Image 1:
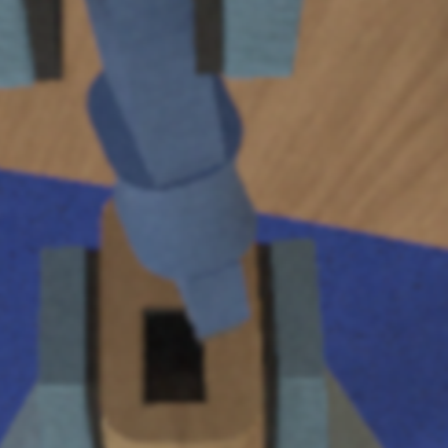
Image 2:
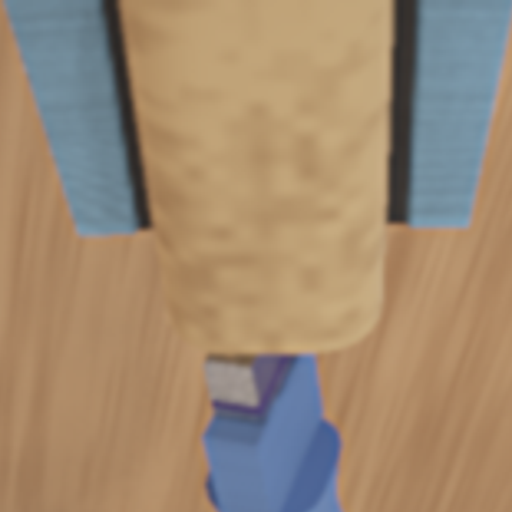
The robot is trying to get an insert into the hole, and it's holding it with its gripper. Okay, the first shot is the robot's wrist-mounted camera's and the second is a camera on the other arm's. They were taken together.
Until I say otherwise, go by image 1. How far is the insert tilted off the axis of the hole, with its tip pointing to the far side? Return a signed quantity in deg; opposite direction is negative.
8
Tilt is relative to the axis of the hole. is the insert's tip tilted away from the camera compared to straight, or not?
yes
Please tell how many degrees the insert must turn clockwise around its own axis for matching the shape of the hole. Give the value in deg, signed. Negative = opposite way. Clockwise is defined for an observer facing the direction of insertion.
19
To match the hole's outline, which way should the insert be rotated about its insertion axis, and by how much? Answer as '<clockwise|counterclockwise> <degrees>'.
clockwise 19
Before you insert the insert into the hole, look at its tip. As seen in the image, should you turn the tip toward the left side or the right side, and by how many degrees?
The left side, 5 degrees
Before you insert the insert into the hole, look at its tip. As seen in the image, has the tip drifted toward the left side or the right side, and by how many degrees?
The right side, 5 degrees
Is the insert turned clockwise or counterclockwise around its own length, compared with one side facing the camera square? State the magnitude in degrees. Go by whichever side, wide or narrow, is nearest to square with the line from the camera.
counterclockwise, 10°
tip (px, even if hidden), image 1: [205, 297]
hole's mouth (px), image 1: [173, 354]
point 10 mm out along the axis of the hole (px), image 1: [170, 306]
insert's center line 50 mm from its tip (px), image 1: [146, 42]
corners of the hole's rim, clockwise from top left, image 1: [144, 310], [199, 309], [202, 399], [146, 401]
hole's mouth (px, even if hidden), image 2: [283, 248]
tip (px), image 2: [246, 326]
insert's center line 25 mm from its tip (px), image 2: [279, 491]
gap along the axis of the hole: 11 mm
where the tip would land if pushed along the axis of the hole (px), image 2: [240, 248]
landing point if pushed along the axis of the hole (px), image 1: [206, 352]
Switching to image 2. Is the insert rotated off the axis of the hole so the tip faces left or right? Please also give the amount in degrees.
left, 5°
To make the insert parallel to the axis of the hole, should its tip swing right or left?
right
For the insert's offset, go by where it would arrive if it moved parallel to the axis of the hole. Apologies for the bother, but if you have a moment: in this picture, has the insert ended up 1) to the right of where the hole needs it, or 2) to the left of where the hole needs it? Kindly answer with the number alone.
2
